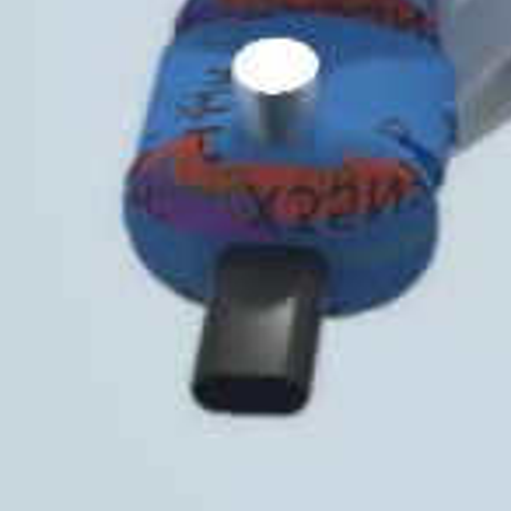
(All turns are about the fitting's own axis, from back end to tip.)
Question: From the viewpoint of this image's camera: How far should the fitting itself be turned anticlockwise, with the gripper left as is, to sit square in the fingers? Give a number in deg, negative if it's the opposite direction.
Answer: 11
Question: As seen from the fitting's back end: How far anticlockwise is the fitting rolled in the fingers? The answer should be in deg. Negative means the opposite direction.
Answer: 11
